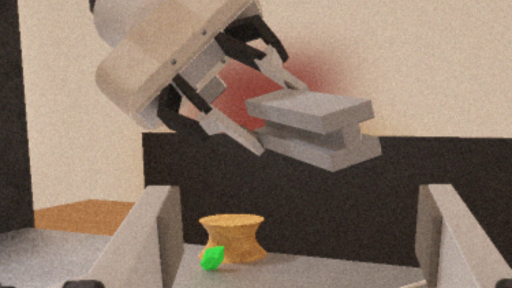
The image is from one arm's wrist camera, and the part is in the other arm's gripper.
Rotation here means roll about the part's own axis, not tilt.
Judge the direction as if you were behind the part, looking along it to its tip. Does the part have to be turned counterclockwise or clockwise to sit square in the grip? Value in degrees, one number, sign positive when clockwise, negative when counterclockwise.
28
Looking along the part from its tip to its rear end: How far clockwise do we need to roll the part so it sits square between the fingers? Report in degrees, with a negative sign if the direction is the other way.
-28
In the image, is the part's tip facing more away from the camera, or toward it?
toward
